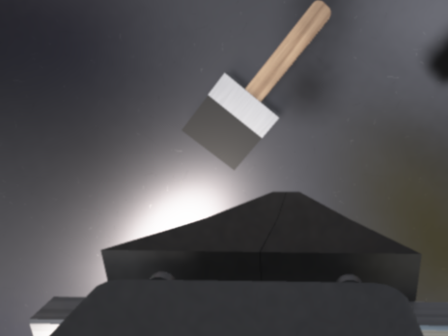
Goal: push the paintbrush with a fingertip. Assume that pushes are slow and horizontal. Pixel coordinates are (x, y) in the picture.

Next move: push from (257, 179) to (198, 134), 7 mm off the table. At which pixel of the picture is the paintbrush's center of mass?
(249, 100)

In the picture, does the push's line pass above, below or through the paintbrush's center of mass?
Below it

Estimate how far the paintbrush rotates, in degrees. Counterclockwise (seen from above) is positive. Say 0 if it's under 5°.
-32
